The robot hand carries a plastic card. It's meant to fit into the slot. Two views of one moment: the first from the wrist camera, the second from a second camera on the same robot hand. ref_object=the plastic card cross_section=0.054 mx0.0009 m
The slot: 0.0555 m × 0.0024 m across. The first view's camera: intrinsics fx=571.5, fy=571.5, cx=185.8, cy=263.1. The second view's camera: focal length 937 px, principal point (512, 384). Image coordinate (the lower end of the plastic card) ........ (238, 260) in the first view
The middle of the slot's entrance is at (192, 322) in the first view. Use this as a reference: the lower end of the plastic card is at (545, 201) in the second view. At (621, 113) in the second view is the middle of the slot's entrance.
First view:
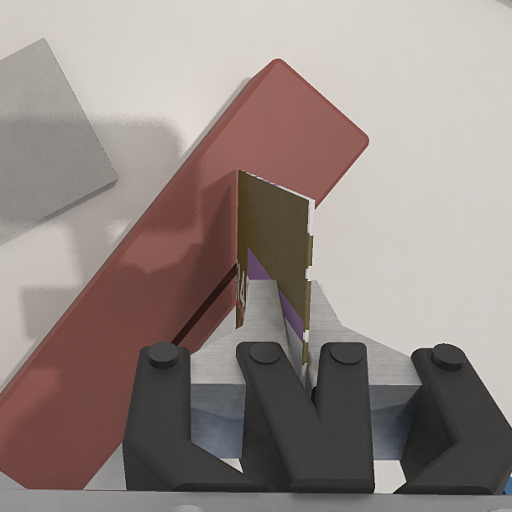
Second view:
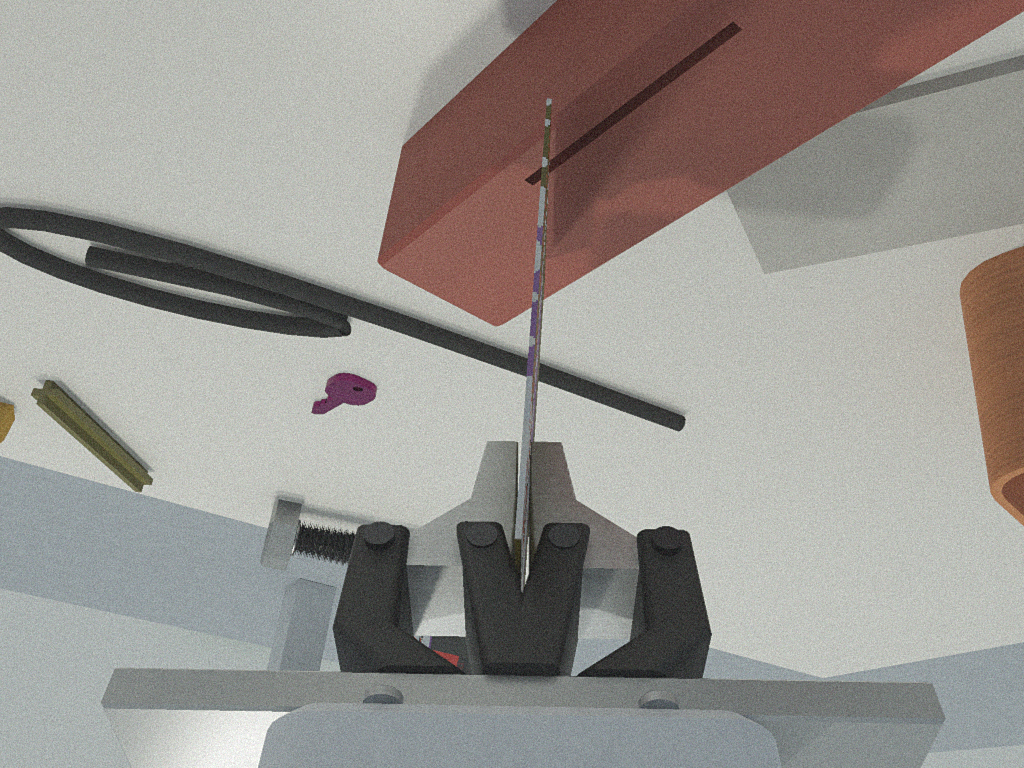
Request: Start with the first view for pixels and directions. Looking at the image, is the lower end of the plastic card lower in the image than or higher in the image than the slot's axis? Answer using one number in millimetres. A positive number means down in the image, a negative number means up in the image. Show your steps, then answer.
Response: Tip at (238, 260), slot at (192, 322)
Gap along the axis ≈ 5.5 mm
Pushed straight in, it lands at (235, 257)
Its miss has a component of 63.8 px up in the image
Scale that way ≈ 3.13 px/mm
Offset = 63.8 / 3.13 = 20.4 mm
Answer: -20.4
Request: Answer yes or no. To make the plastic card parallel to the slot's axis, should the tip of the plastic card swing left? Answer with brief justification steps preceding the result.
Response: Tip at (238, 260)
50 mm back along its center line: (265, 308)
If it were straight, that would be at (274, 297)
The difference has a component of 8.0 px left
At about 4.59 px/mm, that's 8.0 / 4.59 = 1.7 mm
Its rear end leans asin(1.7 / 50) = 2° that way, so its tip points right
Answer: Yes
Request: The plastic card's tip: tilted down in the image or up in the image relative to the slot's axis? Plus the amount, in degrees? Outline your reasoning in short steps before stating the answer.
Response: Tip at (238, 260)
50 mm back along its center line: (265, 308)
If it were straight, that would be at (274, 297)
The difference has a component of 10.4 px down in the image
At about 4.52 px/mm, that's 10.4 / 4.52 = 2.3 mm
Its rear end leans asin(2.3 / 50) = 3° that way, so its tip points up in the image
Answer: Up, 3°
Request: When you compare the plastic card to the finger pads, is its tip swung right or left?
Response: Left
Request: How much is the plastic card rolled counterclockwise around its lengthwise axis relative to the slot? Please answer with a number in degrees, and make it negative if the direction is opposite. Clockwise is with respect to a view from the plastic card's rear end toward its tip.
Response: 39
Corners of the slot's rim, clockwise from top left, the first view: (245, 251), (251, 256), (140, 390), (134, 386)
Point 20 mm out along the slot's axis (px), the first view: (197, 341)
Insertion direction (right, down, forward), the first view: [-0.07, -0.17, 0.98]
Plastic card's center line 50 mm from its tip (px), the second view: (531, 409)
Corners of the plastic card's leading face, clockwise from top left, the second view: (546, 103), (551, 104), (544, 278), (541, 278)
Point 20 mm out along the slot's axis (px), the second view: (616, 194)
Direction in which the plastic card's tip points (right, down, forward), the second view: [0.07, -0.85, 0.53]
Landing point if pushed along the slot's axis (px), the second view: (548, 180)
